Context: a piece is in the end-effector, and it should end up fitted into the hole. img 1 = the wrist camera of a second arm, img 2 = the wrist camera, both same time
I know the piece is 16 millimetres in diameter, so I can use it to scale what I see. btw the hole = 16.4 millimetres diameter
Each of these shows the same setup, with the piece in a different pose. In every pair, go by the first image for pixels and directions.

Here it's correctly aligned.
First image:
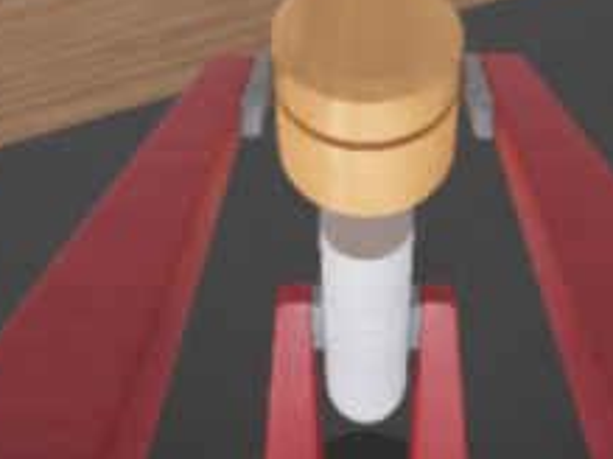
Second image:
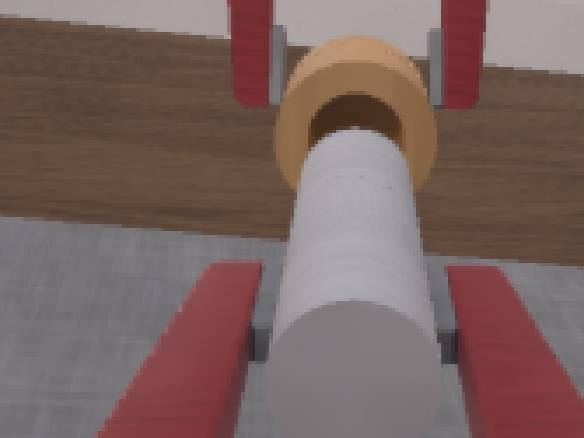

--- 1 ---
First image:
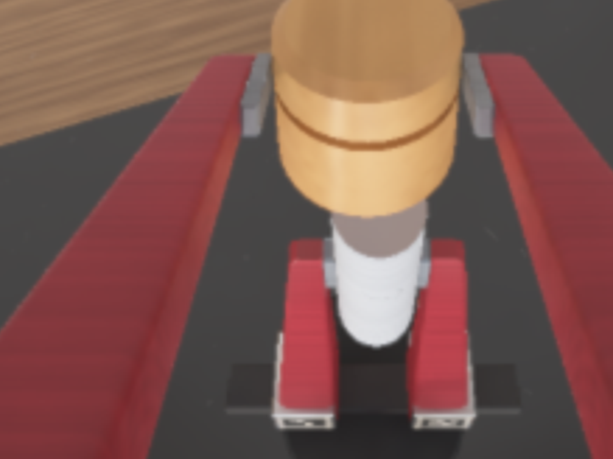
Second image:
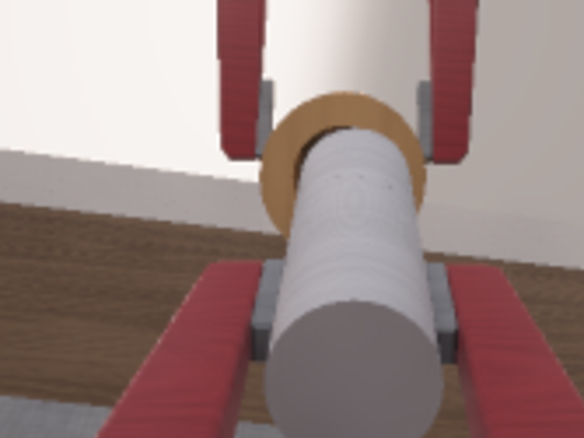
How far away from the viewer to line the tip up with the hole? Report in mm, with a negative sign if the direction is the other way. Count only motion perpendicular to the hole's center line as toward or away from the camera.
0.8
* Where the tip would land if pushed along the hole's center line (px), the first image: [379, 140]
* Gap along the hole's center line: 15.8 mm

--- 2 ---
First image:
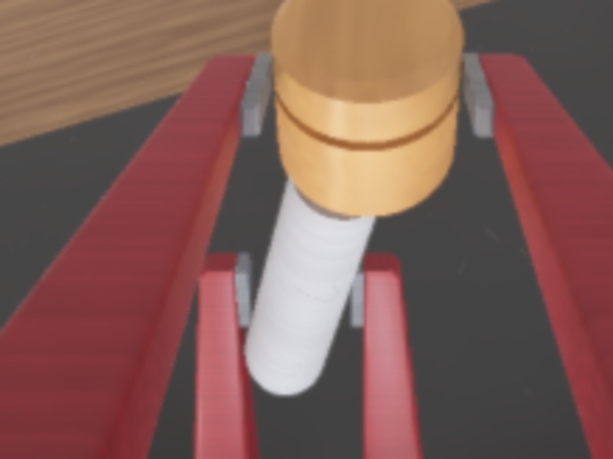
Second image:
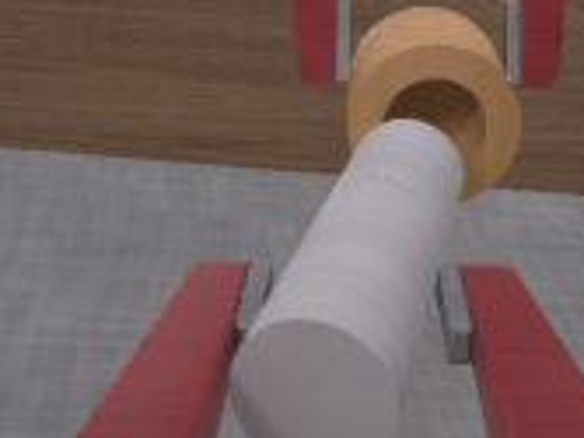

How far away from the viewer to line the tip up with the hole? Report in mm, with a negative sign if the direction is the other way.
-1.9
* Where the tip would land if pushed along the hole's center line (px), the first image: [336, 126]
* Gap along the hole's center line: 12.0 mm

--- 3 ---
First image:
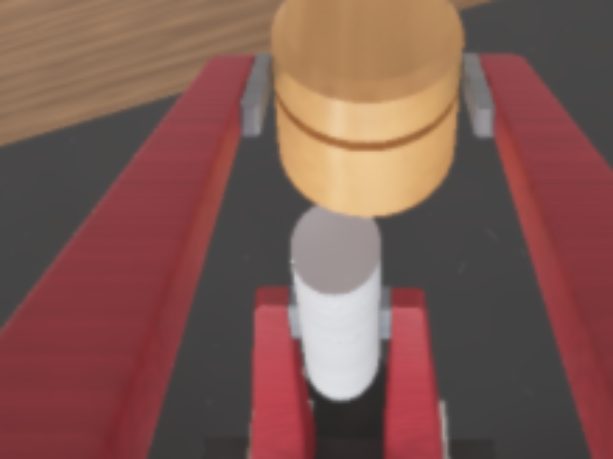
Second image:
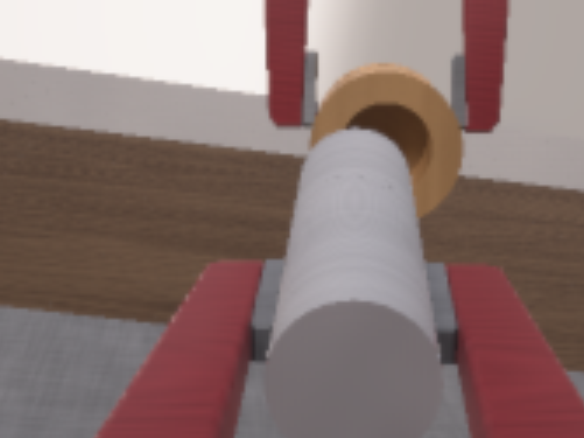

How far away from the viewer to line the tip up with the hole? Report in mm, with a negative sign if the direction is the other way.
-0.4
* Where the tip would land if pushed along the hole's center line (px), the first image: [332, 134]
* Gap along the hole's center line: 28.1 mm
